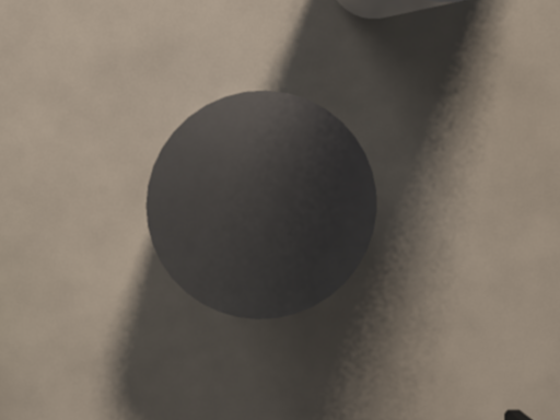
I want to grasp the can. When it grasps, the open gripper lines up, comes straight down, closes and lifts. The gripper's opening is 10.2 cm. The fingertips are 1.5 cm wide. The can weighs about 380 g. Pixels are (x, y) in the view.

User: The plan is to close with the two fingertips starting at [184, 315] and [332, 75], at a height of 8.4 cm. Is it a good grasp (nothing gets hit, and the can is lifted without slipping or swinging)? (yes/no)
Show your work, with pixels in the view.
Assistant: Way in: clear.
The fingers overlap it by 2.6 cm from their tips.
Width at the pads: 7.3 cm
Once gripped, the pads press on it head-on.
Weight: about 380 g
Center of mass: [252, 189], 0.1 cm horizontally from the middle of where it's gripped
The pads can hold that.
Answer: yes
